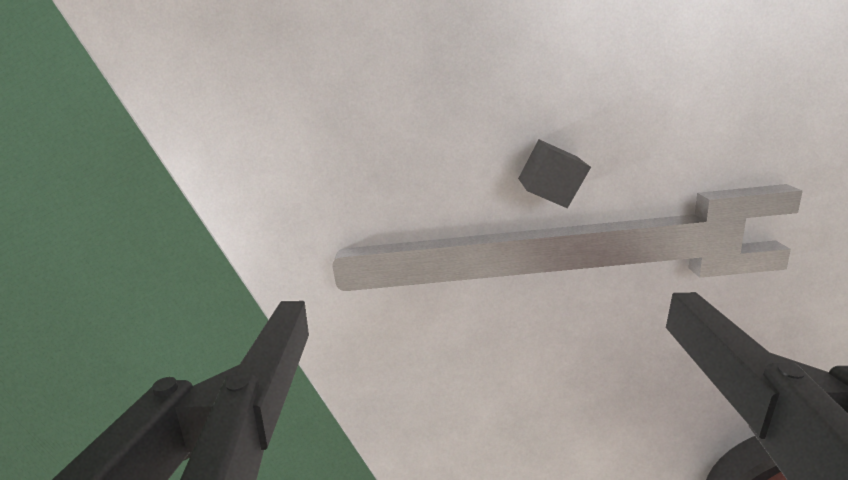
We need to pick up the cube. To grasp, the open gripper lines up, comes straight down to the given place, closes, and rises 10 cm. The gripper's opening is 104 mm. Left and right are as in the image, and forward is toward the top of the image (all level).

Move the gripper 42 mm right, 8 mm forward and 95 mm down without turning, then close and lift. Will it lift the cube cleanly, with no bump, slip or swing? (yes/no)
yes
